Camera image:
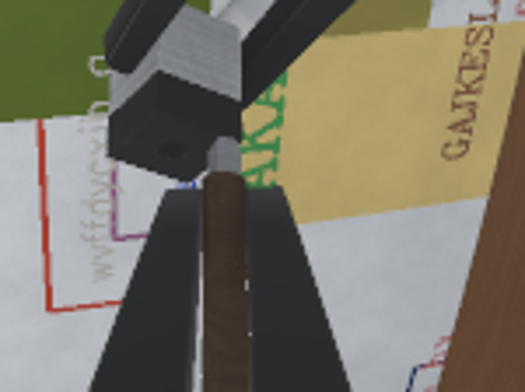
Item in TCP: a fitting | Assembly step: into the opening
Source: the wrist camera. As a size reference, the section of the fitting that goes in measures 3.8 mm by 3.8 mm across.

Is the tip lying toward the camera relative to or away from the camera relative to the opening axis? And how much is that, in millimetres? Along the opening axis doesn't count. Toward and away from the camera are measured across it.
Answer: 10 mm toward
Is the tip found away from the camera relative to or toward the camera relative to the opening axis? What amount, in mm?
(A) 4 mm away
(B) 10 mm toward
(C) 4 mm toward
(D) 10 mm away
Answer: B
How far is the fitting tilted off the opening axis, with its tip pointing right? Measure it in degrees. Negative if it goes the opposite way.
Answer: 0
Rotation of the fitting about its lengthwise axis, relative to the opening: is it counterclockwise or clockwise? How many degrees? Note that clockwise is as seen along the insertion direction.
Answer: Unclear from this view: somewhere between 20° clockwise and 44° counterclockwise. A closer look or another angle would help.
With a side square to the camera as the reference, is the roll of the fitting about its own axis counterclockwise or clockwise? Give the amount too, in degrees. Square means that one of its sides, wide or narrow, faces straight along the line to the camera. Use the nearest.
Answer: Unclear from this view: probably between 41° clockwise and 23° counterclockwise. I'd look again from closer, or from another side.
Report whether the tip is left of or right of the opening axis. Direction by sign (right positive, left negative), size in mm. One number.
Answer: 8
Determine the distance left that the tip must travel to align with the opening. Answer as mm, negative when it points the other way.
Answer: 8
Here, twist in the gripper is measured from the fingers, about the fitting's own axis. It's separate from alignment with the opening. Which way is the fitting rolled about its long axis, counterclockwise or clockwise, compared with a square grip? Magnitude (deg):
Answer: Can't tell exactly from this view: probably between 56° clockwise and 8° counterclockwise. I'd look again from closer, or from another side.
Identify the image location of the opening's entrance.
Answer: (173, 150)
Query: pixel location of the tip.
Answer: (223, 141)
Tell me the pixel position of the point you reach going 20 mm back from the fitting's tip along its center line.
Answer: (225, 259)
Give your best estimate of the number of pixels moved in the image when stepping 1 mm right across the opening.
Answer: 6.2
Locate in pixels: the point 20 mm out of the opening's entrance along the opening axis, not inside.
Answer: (170, 261)
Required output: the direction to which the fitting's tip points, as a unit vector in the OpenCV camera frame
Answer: [-0.01, -0.79, 0.61]
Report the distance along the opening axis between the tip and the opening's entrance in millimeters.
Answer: 4 mm
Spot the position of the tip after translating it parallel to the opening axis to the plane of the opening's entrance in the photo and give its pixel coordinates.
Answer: (223, 117)
